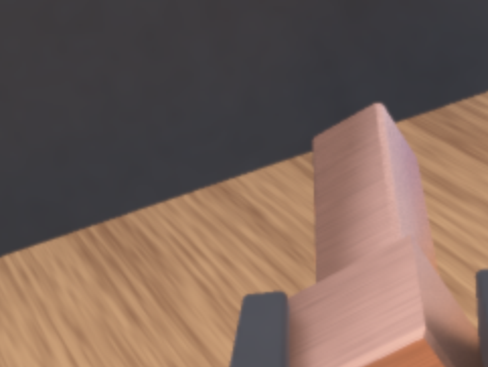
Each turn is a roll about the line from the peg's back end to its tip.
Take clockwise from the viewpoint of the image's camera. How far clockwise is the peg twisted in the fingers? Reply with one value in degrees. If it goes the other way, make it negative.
-25
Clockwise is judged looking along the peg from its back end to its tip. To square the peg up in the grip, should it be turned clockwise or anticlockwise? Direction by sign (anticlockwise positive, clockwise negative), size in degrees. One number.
-25
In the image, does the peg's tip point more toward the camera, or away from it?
away
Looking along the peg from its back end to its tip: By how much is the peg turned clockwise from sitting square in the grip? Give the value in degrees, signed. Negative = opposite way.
-25
